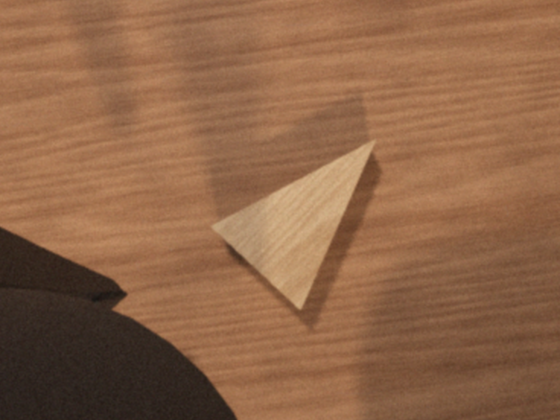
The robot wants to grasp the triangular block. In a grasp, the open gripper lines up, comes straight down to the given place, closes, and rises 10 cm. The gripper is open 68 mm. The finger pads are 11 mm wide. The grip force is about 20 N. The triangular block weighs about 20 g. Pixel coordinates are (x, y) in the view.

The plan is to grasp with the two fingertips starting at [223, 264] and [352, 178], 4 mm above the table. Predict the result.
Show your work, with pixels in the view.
Way in: a finger hits the triangular block at [359, 177].
Answer: A finger hits the triangular block on the way in.
